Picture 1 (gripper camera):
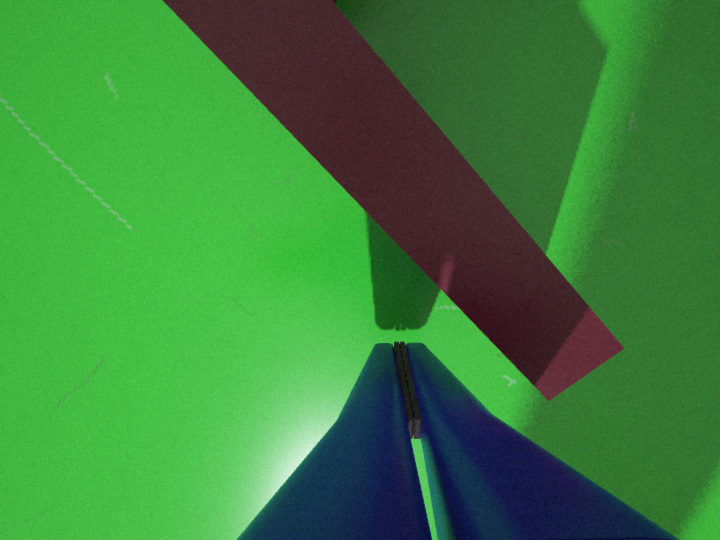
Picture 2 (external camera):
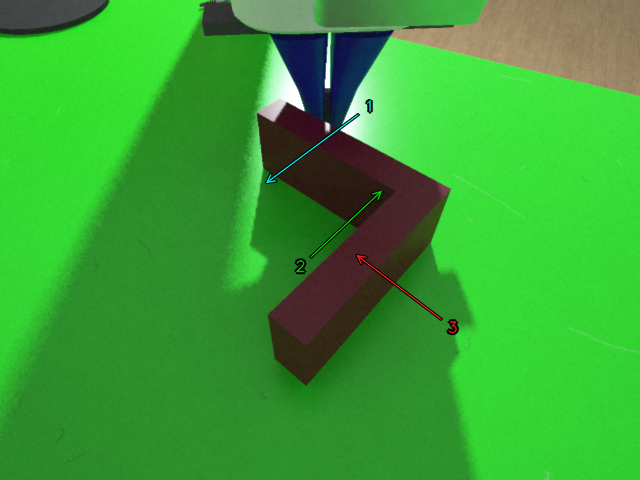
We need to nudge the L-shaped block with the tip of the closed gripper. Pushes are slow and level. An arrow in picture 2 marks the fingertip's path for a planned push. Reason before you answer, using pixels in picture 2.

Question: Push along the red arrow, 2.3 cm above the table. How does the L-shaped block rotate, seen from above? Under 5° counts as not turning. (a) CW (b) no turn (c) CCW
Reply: Center of mass: (347, 218)
Path: (441, 319) to (357, 255)
Looking along the push, its line passes 1.5 cm left of the center of mass.
Pushing on the left turns it clockwise.
Answer: a
